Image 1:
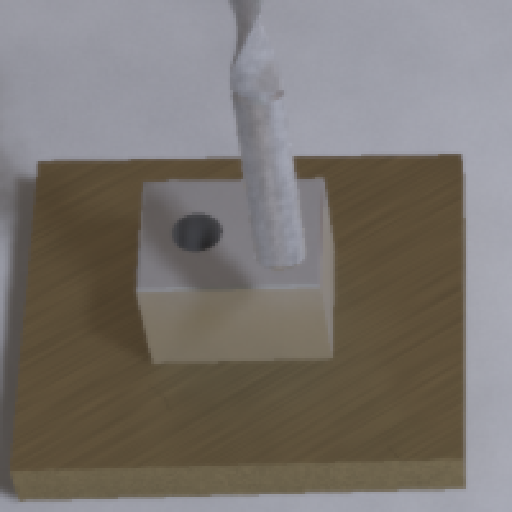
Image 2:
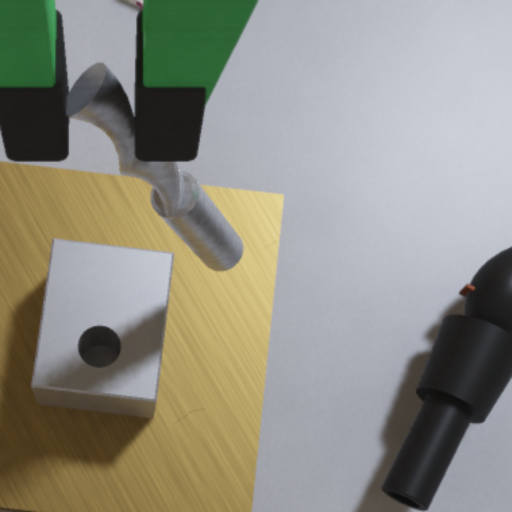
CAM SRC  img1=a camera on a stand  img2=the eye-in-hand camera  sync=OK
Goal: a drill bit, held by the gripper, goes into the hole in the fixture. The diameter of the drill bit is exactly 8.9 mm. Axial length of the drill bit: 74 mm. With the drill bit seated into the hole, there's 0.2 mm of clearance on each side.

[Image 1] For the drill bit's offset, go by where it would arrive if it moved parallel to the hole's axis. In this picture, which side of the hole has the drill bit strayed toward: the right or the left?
It has strayed toward the right.
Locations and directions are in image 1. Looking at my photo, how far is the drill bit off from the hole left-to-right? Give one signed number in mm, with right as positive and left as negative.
+14.0 mm
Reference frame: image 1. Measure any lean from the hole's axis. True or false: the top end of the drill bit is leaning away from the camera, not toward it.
True
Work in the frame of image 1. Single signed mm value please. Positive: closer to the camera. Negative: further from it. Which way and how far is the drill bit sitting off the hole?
25.9
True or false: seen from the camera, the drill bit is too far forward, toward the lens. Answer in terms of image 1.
True
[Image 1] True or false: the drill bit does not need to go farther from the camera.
False
